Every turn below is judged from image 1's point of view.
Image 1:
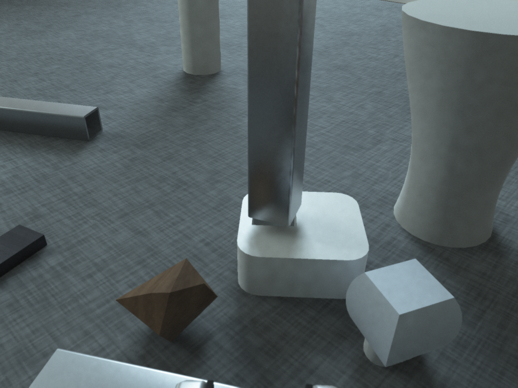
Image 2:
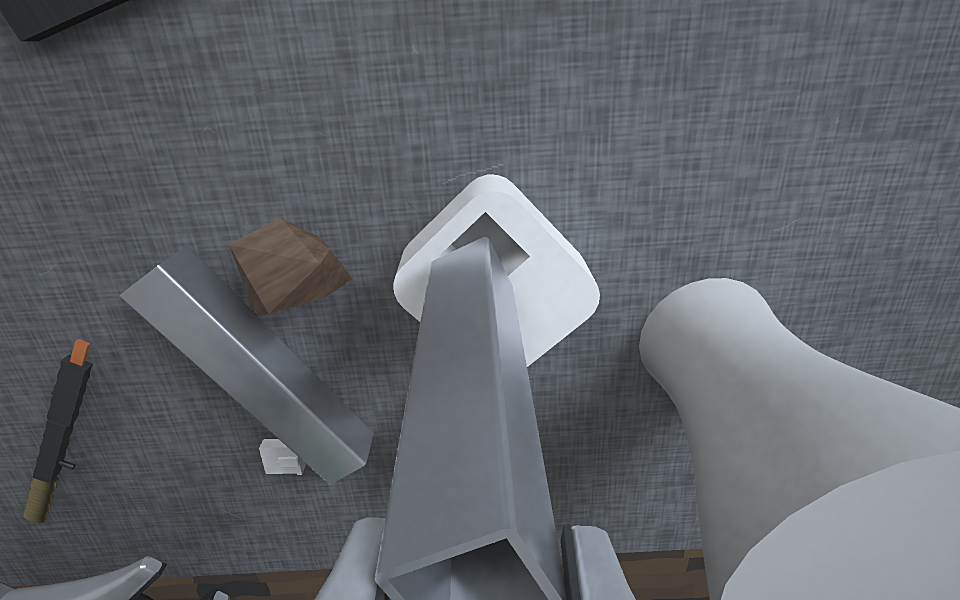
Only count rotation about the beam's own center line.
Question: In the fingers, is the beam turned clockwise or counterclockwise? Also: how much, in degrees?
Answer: 27° counterclockwise
